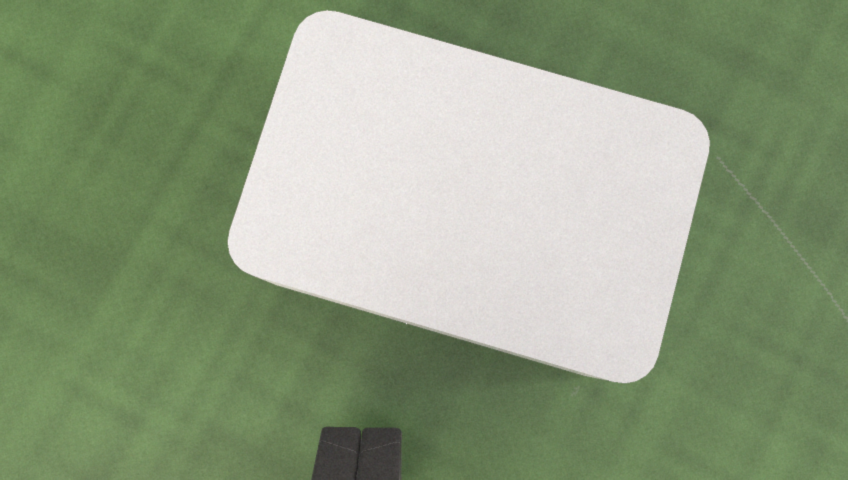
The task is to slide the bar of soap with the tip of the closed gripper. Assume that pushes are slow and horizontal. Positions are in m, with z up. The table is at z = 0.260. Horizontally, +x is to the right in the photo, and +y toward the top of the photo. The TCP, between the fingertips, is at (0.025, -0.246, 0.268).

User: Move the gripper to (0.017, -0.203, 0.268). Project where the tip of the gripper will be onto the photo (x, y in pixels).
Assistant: (326, 247)

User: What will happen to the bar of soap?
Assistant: It slides, and turns clockwise by about 20° (seen from above).
